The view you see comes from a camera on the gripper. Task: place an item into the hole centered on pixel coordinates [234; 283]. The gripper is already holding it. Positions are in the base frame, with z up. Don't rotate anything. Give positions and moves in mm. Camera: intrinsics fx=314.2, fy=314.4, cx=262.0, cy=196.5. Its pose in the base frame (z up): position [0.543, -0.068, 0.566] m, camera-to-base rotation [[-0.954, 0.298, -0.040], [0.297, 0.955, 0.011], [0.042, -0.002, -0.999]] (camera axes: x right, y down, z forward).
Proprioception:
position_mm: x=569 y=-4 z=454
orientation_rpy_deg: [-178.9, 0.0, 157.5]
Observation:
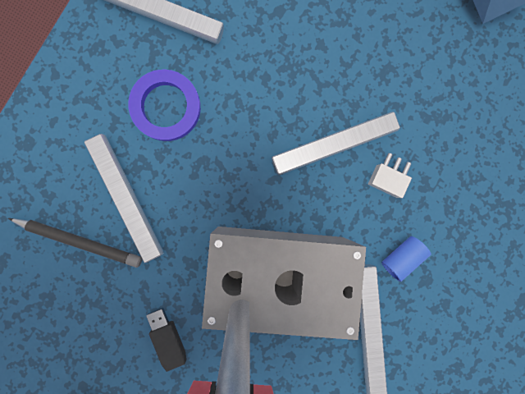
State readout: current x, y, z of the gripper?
x=569 y=-4 z=454
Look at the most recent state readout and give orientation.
[-178.9, 0.0, 157.5]
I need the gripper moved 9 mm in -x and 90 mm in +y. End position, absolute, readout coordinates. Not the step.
x=560 y=86 z=454
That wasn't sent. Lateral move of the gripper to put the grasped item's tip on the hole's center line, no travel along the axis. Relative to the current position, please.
x=-1 y=-17 z=0
